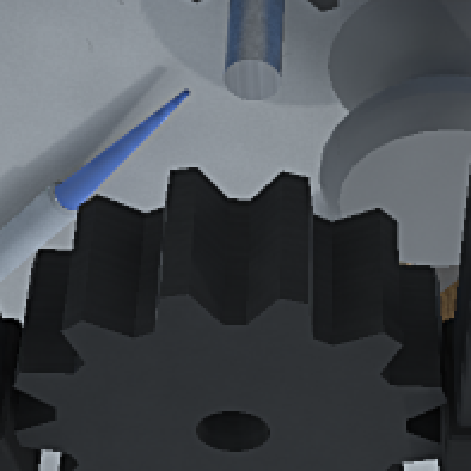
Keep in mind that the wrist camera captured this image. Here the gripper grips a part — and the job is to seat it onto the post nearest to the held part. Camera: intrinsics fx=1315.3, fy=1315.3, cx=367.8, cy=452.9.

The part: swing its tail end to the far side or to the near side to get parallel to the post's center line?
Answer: Far side
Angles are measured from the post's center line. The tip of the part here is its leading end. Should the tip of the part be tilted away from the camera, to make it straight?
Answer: No
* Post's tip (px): (252, 80)
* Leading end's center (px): (238, 312)
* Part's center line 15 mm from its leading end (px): (234, 412)
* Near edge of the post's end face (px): (253, 59)
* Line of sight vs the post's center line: 46°
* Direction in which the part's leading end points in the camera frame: [-0.02, -0.84, 0.54]
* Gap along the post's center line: 38.6 mm
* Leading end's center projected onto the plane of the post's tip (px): (251, 80)
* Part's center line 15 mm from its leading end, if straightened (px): (232, 417)
